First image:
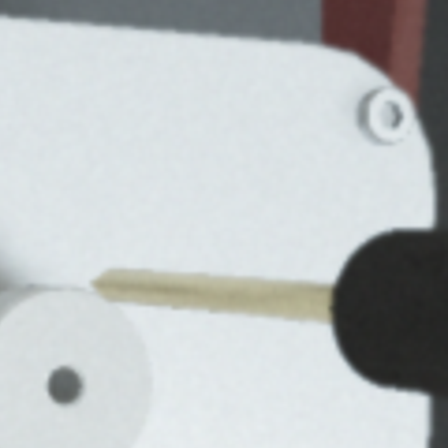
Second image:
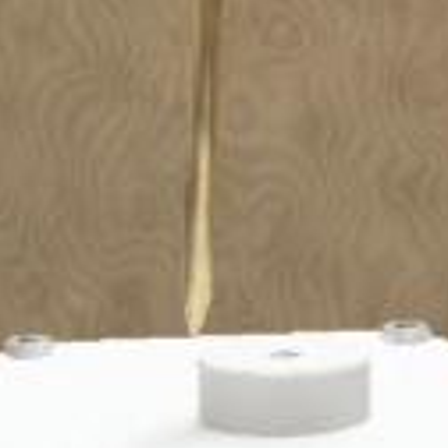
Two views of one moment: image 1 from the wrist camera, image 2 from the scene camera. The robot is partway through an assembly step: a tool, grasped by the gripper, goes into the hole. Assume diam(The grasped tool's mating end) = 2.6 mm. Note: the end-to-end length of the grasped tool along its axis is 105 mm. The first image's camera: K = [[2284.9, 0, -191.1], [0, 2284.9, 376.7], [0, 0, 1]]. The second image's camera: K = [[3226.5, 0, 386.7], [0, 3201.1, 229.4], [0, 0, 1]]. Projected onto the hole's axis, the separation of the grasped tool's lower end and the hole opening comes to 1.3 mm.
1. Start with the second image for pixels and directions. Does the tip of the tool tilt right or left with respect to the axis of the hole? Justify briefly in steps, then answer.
Tip at (193, 340)
20 mm back along its center line: (203, 115)
If it were straight, that would be at (187, 114)
The difference has a component of 16.5 px right
At about 11.65 px/mm, that's 16.5 / 11.65 = 1.4 mm
Its rear end leans asin(1.4 / 20) = 4° that way, so its tip points left
Answer: Left
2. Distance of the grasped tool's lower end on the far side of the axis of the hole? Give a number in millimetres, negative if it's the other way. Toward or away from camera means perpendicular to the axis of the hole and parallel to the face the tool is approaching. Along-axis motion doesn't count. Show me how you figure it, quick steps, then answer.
The second image: tip at (193, 340), hole at (283, 354)
The first image: tip at (91, 283), hole at (65, 385)
Let g be the gap along the axis, d the offset away from the second image's camera, and s the offset to the right in the second image
s ≈ -7.8 mm
In the second image it looks 1.4 mm out along the axis: 0.98 g + 0.21 d = 1.4
In the first image it looks 1.7 mm out along the axis: 0.45 g + 0.89 d - 0.04 s = 1.7
Solving: g = 1.2 mm, d = 0.9 mm
Answer: 0.9
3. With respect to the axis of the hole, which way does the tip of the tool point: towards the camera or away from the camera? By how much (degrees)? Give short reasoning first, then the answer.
If it were straight, the tool would be seen about 78° from end-on
It's seen about 76° from end-on
Its rear end leans 78 - 76 = 2° towards the camera, so its tip points away from the camera
Answer: Away, 2°
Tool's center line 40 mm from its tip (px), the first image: (383, 308)
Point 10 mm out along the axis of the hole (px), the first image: (129, 387)
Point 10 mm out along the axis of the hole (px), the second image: (280, 241)
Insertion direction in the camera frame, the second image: [0.02, 0.99, 0.17]
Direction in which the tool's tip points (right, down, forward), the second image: [-0.05, 0.98, 0.20]
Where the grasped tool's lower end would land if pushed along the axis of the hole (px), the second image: (194, 354)
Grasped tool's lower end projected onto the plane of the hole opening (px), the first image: (83, 283)
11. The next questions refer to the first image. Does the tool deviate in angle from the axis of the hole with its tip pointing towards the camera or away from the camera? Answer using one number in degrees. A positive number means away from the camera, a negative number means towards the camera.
2
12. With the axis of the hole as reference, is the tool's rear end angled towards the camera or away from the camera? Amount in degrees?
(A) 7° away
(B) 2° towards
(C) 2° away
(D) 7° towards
B
